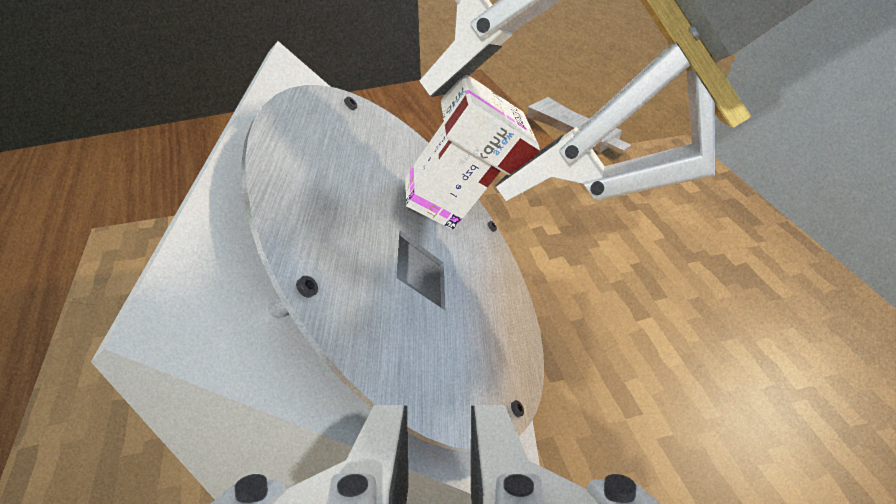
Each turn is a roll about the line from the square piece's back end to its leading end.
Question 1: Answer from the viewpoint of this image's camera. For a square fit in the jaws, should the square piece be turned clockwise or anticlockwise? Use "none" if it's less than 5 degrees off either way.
clockwise

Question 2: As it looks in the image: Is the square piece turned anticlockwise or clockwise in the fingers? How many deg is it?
29 degrees anticlockwise

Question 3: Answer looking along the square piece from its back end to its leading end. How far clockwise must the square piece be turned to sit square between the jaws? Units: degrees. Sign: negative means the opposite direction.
+29

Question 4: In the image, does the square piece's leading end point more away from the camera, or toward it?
away

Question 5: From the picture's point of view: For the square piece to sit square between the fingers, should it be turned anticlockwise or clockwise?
clockwise
